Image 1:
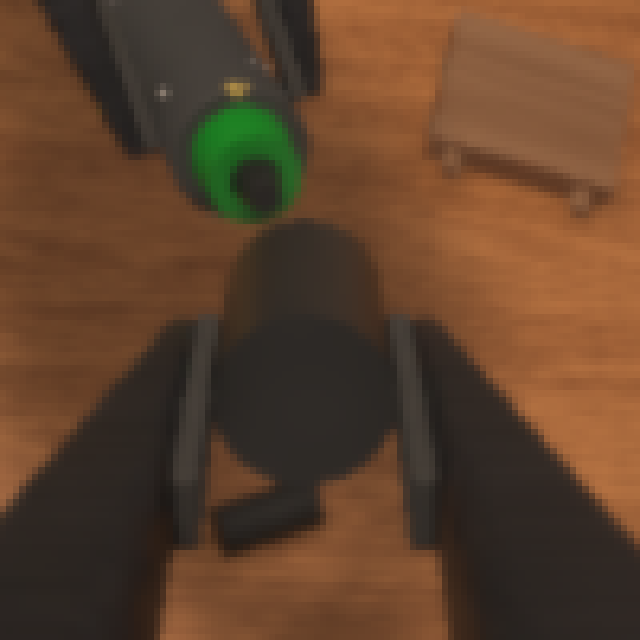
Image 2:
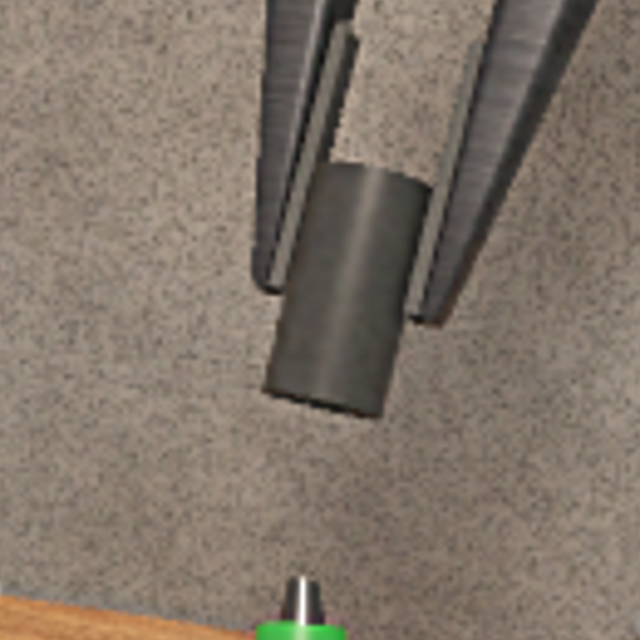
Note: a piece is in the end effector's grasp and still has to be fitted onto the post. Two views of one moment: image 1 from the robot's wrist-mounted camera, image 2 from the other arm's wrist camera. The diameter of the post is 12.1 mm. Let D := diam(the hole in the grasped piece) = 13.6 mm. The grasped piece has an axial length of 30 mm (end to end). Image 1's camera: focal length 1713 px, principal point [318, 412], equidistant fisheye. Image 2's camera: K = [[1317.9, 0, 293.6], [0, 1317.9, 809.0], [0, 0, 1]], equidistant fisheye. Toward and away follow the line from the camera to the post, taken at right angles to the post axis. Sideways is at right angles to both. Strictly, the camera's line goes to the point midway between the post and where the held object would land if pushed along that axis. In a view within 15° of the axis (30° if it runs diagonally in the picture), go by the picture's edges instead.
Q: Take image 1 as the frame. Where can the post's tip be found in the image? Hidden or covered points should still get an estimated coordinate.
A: [266, 198]
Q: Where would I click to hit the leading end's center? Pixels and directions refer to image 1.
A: [304, 292]
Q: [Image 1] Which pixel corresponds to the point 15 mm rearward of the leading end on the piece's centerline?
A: [304, 342]
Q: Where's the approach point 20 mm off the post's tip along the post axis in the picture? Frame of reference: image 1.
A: [307, 272]
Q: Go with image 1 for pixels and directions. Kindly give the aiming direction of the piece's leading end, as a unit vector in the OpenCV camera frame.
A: [-0.01, -0.38, 0.93]
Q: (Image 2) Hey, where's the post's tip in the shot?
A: [303, 580]
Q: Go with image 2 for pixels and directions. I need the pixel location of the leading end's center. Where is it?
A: [320, 406]
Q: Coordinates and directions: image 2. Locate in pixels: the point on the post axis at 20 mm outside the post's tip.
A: [310, 421]
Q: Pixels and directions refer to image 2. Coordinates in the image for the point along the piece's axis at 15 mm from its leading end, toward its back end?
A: [348, 291]
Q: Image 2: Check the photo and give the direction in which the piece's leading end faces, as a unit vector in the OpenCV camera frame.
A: [-0.23, 0.94, 0.24]
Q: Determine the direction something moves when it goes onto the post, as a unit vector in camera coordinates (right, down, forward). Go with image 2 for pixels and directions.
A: [-0.05, 1.00, 0.06]
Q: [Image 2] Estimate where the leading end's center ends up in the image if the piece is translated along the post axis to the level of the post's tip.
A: [312, 582]
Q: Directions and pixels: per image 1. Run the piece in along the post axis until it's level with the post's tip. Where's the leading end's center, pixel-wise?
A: [258, 208]
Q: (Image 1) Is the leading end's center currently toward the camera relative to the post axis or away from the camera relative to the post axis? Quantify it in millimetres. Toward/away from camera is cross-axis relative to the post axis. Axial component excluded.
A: 0.6 mm away
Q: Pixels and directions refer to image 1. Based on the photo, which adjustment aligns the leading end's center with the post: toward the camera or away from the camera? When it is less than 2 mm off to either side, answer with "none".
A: none
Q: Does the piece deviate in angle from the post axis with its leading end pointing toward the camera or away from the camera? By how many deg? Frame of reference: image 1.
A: 13 deg away
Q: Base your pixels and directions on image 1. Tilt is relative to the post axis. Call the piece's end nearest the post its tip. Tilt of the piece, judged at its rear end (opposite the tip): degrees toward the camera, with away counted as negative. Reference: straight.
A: 13°
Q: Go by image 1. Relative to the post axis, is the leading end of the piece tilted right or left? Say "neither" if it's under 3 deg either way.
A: right
